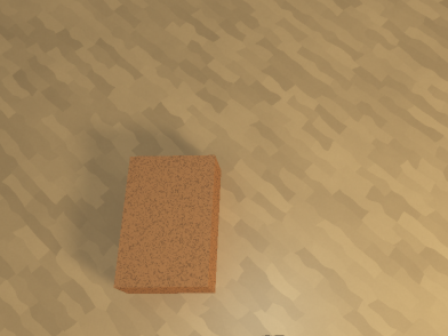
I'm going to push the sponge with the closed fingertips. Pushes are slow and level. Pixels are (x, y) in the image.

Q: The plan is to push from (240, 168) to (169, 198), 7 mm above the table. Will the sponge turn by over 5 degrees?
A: Yes.
